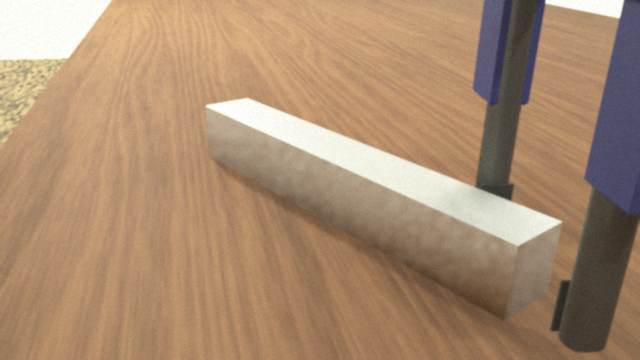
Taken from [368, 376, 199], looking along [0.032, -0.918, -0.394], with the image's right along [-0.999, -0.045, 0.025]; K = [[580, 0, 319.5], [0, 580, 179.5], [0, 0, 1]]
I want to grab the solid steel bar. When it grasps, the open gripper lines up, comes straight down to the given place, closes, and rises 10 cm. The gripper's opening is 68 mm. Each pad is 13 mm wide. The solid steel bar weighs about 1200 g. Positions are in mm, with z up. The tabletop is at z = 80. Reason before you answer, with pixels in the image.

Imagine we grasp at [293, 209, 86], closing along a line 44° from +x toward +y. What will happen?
Open fingertips: [499, 345] and [601, 269]
Their height above the table: 6 mm
Way in: clear.
Between the pads: nothing. They close 2 mm to the side of it.
Answer: The fingers miss it, and close on air.
